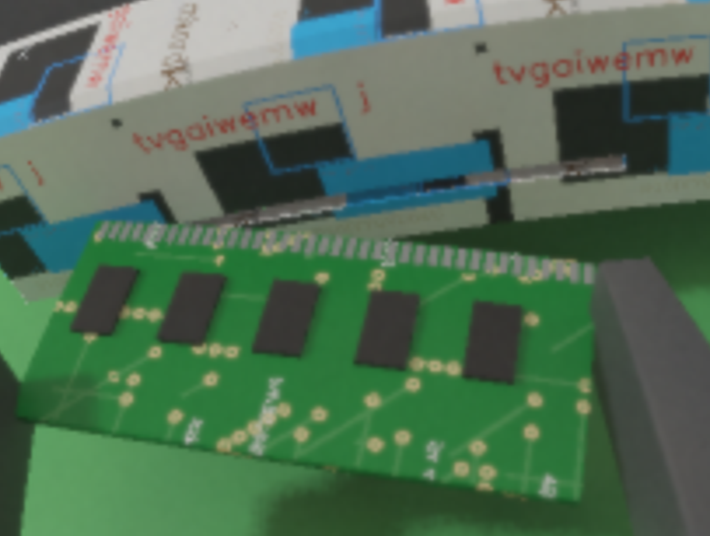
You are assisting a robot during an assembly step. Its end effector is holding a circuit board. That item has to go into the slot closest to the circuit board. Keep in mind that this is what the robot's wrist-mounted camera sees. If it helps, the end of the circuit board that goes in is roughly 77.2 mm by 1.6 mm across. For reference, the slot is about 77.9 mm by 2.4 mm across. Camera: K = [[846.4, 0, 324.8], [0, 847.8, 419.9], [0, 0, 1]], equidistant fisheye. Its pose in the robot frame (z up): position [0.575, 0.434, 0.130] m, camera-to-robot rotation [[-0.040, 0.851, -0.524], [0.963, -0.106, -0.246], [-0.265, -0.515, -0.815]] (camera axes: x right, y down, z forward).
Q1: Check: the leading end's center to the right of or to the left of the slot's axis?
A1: Left
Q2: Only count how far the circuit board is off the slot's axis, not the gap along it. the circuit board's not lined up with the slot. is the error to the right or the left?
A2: to the left
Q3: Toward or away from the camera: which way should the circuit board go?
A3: Toward the camera
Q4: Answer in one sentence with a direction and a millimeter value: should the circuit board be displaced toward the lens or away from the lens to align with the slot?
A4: It should be displaced 2 mm toward the lens.
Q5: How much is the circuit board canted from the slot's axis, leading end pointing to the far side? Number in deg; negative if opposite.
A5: -3
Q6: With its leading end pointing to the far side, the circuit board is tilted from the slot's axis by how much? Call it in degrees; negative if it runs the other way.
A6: -3
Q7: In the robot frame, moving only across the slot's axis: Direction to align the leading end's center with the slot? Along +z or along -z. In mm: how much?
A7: 0 mm
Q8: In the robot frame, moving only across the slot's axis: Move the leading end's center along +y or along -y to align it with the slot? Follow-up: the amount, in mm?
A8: 6 mm +y
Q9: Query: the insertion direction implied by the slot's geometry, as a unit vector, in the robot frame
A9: [-1.00, 0.00, 0.00]
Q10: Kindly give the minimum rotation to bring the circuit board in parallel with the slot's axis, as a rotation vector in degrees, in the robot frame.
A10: [0, 0, 11]
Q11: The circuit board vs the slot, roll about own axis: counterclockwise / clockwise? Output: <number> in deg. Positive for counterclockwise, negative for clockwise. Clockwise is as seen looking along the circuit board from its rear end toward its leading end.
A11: -9
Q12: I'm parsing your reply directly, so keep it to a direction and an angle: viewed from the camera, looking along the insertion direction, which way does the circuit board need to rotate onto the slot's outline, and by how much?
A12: counterclockwise 9°
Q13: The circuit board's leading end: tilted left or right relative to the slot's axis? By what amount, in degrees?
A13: 10° right
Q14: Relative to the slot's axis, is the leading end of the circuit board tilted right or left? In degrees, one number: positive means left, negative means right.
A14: -10
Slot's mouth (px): (368, 196)
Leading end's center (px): (331, 238)
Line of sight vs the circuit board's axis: 50°
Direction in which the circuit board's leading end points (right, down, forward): [0.22, -0.86, 0.47]
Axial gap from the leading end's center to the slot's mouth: 7 mm
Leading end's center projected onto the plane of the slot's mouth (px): (333, 203)
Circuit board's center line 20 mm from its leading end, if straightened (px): (326, 347)
